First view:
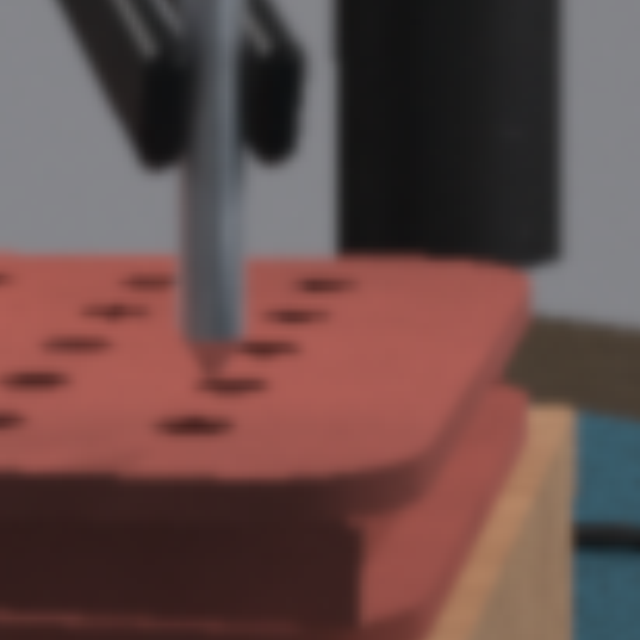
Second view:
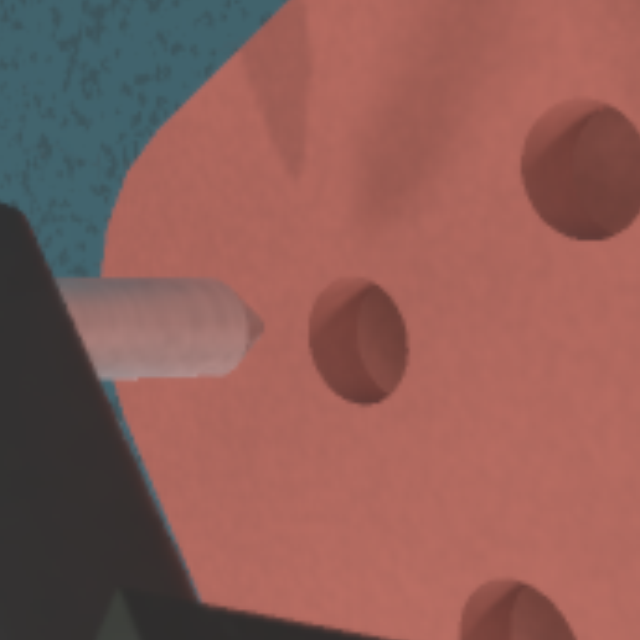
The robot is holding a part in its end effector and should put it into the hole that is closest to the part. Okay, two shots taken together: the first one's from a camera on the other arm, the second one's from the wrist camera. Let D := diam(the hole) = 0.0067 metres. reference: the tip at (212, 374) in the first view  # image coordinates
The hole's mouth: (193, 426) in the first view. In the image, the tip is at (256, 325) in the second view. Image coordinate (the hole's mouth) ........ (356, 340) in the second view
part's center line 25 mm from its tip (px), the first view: (211, 48)
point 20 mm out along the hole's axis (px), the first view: (191, 170)
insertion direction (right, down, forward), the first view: [0.03, 0.97, 0.23]
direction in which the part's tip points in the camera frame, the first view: [0.03, 0.97, 0.23]
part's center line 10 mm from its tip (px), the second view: (107, 328)
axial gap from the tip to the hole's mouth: 4.5 mm
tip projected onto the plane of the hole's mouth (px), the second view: (318, 324)
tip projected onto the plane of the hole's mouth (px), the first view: (212, 431)
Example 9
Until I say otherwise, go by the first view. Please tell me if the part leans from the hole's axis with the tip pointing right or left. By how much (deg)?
0 deg
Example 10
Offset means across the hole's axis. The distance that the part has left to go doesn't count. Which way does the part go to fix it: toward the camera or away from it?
Away from the camera, 2.2 mm.
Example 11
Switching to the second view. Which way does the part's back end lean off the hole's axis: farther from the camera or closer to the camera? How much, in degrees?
0 deg
